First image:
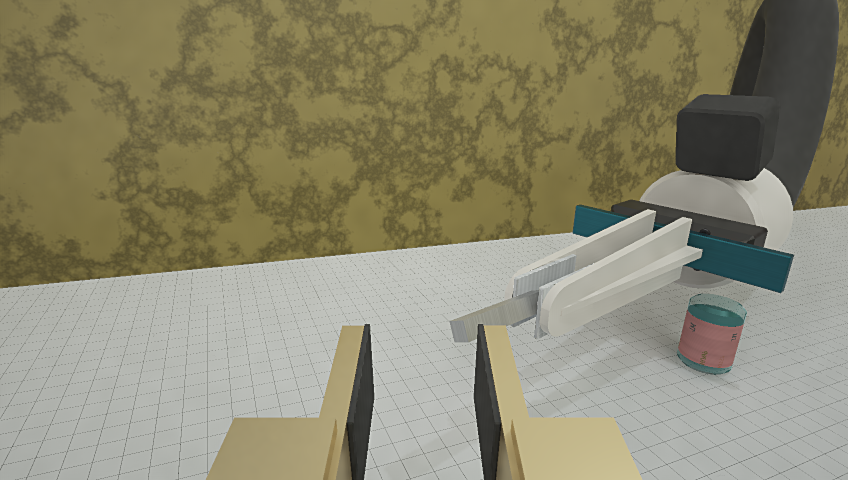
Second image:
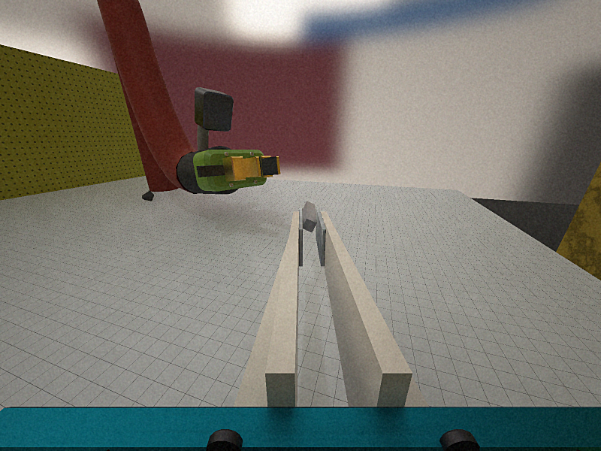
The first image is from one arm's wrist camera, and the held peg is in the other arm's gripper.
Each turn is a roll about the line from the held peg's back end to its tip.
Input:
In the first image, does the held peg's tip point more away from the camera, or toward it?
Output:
toward
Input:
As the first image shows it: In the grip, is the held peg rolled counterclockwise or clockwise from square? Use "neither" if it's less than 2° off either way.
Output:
counterclockwise
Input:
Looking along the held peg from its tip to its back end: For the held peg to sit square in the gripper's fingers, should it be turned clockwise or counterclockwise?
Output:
clockwise
